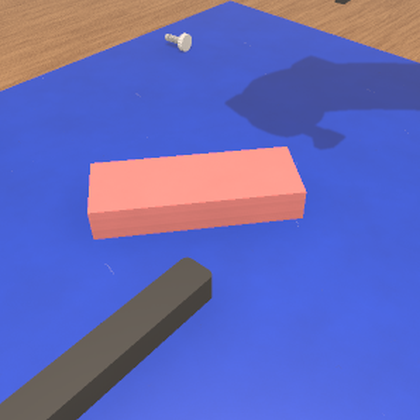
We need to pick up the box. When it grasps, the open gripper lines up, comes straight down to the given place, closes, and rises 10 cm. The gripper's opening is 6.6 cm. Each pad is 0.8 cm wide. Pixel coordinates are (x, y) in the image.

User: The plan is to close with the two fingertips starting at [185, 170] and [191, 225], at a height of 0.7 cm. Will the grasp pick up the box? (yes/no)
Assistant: yes
